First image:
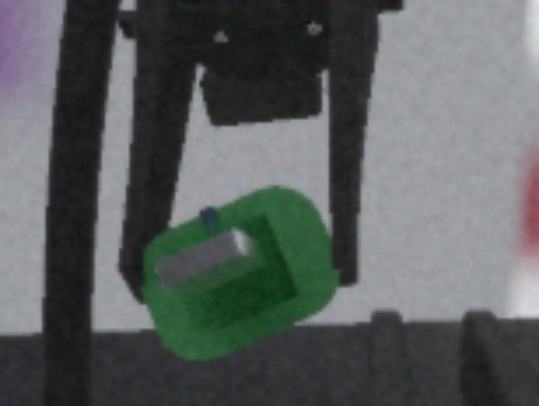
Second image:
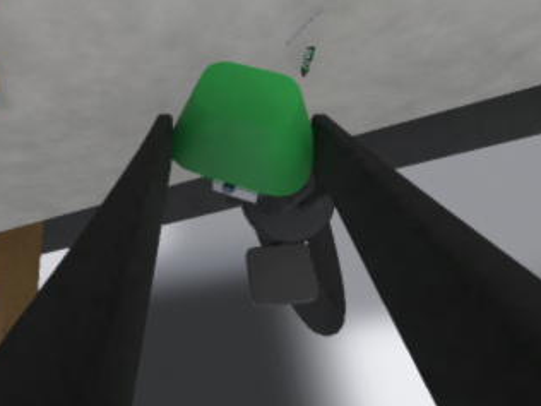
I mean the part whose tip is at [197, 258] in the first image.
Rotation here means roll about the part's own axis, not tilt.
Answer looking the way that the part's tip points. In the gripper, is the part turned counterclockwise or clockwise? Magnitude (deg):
Clockwise, 19 degrees
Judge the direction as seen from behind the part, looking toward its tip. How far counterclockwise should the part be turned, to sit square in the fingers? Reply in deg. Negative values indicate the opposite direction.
+19
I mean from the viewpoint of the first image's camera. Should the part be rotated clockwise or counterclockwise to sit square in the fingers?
Clockwise
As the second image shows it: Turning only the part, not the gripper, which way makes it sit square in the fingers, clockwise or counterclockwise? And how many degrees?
Counterclockwise, 19 degrees
